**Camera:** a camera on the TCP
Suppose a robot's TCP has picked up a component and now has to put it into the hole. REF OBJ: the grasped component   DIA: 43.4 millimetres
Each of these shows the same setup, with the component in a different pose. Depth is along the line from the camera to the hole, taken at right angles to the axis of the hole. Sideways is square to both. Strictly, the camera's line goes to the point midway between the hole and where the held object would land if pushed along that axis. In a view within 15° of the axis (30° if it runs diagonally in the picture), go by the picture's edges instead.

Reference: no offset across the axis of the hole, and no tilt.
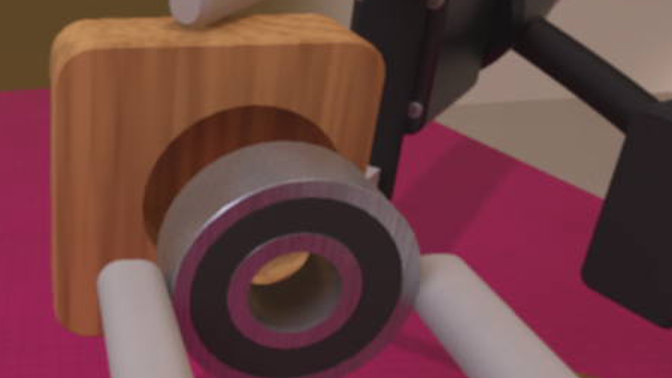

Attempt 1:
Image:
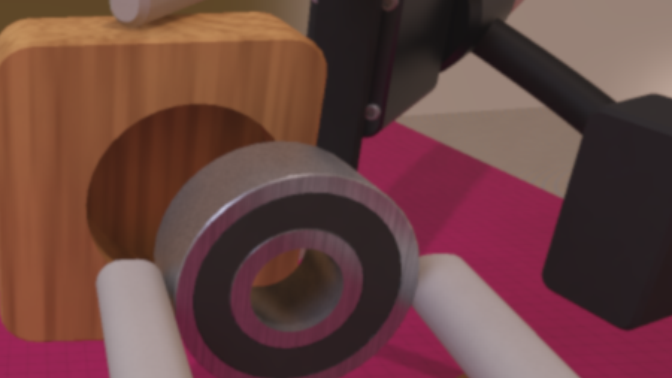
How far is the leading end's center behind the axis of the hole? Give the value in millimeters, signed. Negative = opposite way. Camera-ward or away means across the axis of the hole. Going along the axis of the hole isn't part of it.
7.6
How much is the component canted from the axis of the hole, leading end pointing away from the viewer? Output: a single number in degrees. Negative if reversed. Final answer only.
0.4
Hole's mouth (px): (188, 203)

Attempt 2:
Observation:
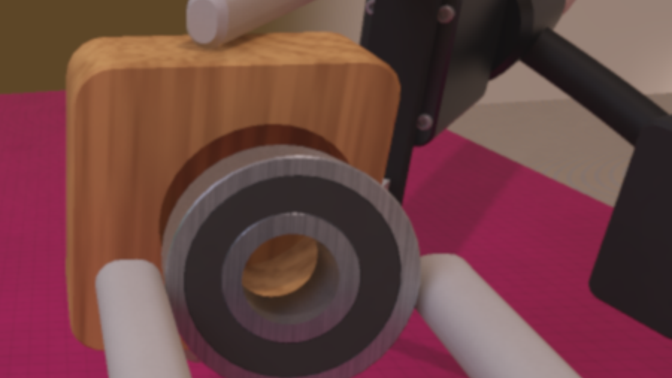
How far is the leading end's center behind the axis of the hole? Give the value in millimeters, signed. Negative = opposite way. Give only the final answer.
-3.0
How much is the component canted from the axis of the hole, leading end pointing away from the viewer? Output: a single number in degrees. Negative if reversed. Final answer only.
15.6
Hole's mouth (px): (258, 219)

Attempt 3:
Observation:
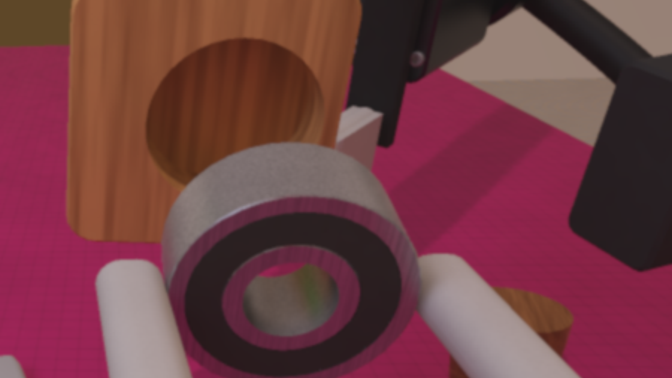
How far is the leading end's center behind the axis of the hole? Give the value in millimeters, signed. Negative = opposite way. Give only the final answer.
2.5
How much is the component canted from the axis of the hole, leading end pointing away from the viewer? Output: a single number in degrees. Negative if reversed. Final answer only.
-4.1
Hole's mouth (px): (233, 125)

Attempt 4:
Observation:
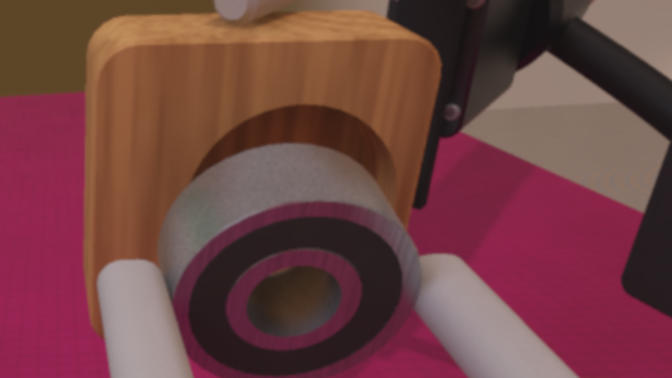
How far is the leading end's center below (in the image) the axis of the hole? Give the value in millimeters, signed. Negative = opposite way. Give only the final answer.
1.0
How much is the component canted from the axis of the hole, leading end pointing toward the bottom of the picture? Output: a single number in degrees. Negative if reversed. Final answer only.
-10.1
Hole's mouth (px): (289, 206)

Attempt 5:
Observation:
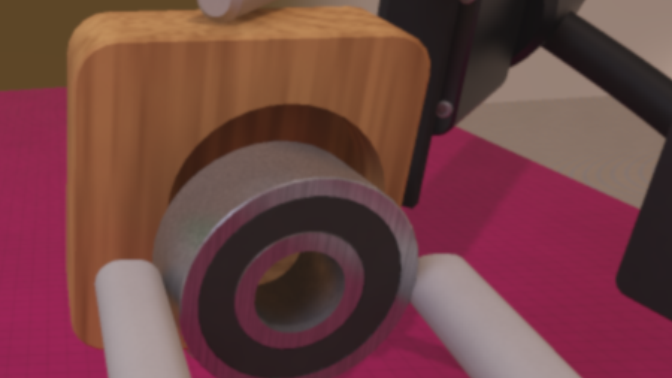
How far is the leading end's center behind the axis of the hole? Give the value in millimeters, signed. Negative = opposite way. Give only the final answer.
0.6
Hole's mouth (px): (274, 208)

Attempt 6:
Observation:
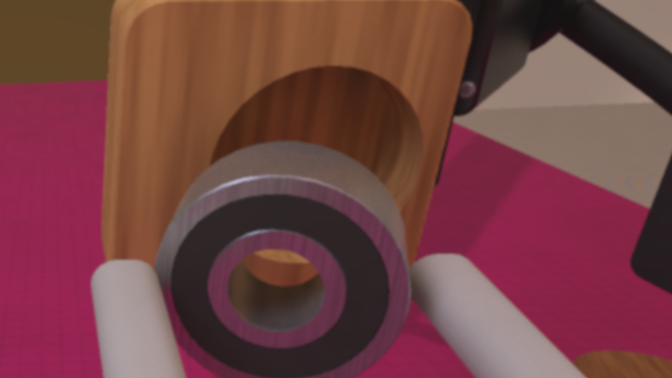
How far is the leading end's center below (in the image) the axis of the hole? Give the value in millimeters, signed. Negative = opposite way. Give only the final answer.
9.4
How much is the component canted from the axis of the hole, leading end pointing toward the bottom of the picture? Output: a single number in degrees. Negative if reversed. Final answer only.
0.4
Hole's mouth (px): (314, 170)

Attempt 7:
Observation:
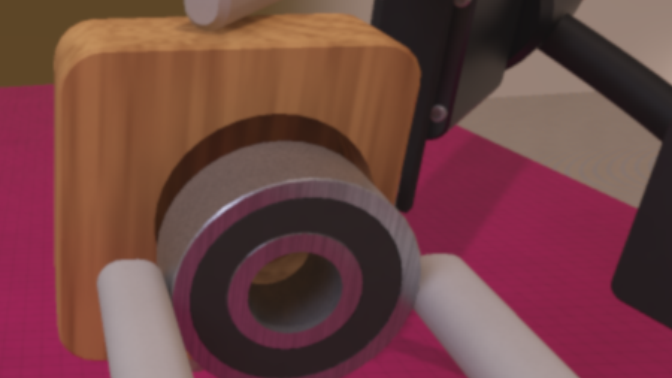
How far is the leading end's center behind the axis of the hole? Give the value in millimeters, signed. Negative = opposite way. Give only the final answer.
2.1
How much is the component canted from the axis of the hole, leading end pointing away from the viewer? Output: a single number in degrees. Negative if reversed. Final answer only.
0.4
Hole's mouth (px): (263, 218)
